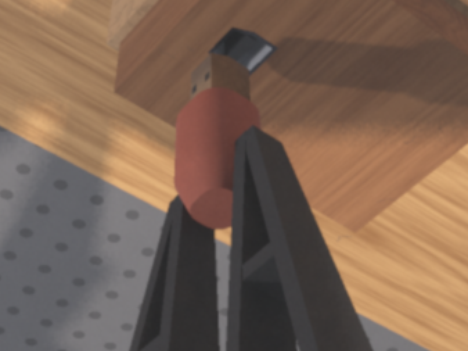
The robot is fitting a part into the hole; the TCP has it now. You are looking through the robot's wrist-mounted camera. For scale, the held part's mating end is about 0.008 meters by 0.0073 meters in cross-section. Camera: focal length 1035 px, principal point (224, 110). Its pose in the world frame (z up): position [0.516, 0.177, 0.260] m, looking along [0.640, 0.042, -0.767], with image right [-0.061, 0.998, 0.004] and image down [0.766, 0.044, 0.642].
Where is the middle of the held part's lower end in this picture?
(217, 72)

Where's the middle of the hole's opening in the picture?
(240, 52)

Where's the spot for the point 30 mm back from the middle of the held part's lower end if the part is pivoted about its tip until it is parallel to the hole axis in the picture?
(217, 195)

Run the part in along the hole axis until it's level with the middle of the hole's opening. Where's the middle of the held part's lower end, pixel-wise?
(217, 50)

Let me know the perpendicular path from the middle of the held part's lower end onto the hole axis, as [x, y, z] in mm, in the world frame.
[0.2, 4.0, 0.0]

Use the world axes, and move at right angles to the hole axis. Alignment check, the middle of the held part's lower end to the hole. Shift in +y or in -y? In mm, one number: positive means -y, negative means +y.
-4.0

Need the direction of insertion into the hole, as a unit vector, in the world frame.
[0.00, 0.00, -1.00]

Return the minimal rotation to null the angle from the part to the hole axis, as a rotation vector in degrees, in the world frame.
[0, 0, 0]

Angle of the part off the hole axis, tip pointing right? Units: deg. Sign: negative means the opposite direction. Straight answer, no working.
0

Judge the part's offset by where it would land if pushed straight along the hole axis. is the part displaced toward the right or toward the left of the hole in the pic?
toward the left

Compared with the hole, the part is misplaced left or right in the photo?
Left
